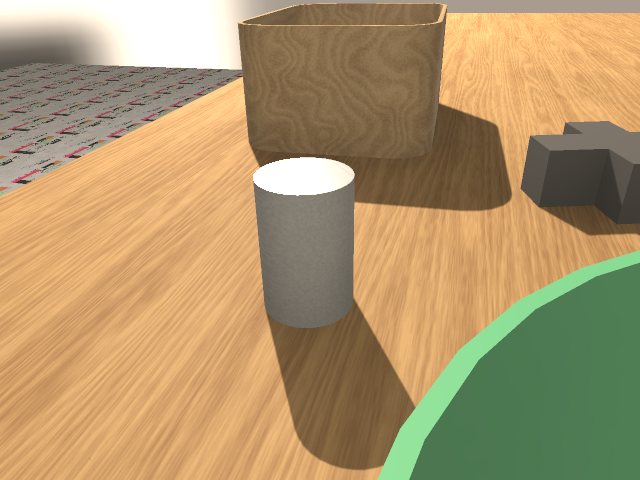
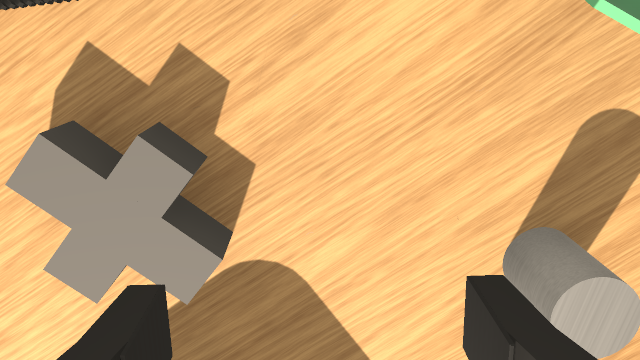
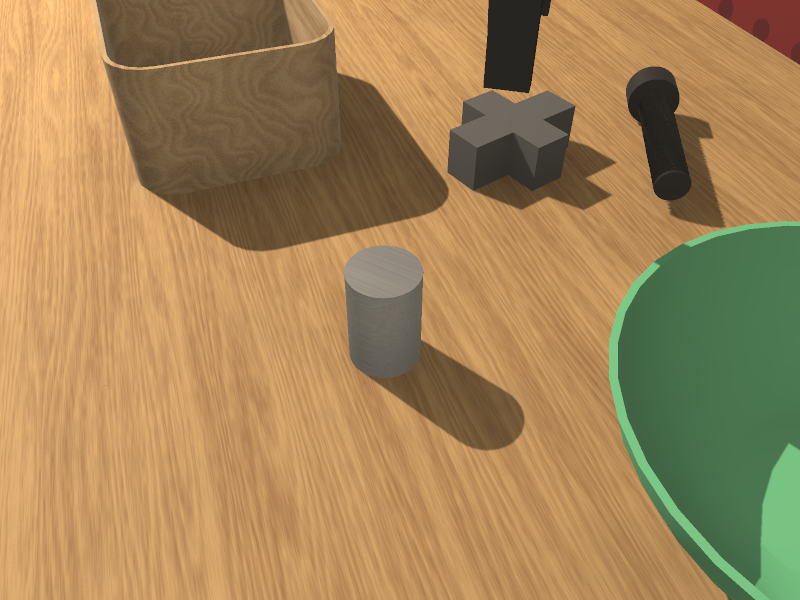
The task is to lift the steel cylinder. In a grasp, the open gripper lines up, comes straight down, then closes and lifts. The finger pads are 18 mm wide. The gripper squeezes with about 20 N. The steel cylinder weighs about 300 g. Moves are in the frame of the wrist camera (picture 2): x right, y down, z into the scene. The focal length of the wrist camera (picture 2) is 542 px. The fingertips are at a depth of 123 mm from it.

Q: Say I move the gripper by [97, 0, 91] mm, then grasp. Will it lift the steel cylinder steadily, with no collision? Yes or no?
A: Yes

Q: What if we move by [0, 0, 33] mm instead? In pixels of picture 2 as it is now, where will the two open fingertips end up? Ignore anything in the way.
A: [201, 290] and [433, 284]

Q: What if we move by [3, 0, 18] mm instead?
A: [200, 302] and [457, 295]
